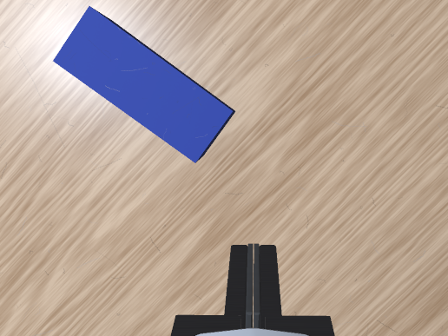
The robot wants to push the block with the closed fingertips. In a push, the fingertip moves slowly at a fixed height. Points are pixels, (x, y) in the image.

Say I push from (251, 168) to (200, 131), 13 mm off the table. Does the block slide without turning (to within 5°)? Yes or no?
Yes
